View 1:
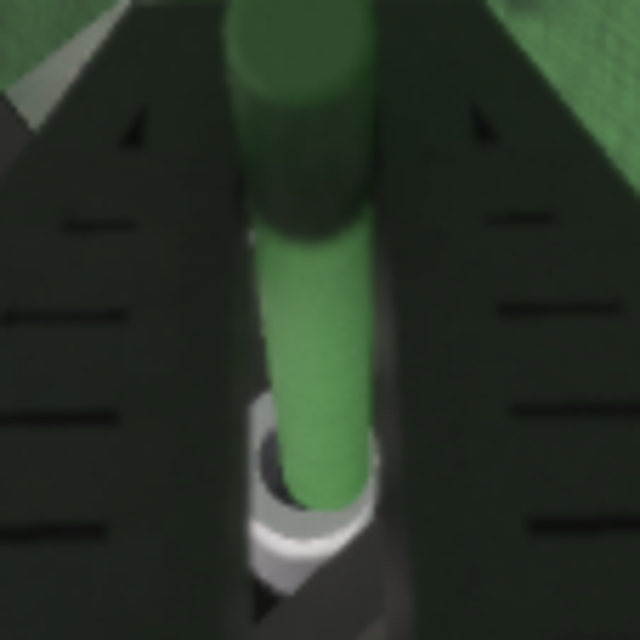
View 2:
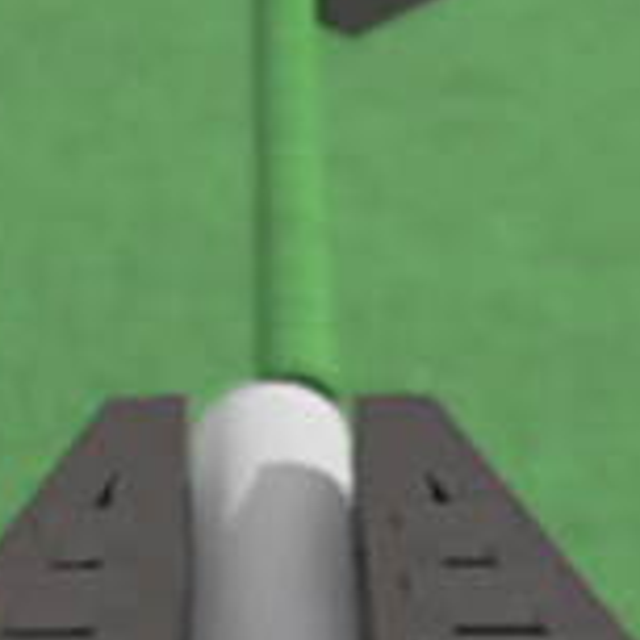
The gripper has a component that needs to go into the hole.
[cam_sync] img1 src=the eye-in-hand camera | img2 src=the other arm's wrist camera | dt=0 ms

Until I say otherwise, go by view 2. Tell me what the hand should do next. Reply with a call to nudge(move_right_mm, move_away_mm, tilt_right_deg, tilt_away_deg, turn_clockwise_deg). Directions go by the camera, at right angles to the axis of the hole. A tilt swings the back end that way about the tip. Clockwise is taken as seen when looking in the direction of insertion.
nudge(-1.5, -0.4, 0, 1, 0)

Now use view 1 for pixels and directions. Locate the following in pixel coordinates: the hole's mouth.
(304, 460)

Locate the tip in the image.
(326, 465)

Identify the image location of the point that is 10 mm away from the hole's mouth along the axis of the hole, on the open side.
(302, 422)

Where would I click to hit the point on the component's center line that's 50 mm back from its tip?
(311, 214)

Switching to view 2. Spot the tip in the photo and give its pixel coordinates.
(297, 401)

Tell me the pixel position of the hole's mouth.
(270, 444)

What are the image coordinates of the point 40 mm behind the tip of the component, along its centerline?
(282, 28)

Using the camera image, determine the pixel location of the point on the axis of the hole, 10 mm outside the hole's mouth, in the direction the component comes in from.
(268, 323)

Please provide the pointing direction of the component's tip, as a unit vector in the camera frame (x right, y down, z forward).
[-0.01, 0.44, -0.90]

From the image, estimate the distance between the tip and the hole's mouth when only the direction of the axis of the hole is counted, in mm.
3.7 mm

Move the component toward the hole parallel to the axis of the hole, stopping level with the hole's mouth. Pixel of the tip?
(298, 448)

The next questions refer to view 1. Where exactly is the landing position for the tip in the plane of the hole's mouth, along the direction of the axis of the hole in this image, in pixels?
(326, 478)

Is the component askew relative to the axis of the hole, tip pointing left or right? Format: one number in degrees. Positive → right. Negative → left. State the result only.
1

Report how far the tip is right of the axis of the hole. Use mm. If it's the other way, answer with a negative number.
1.2
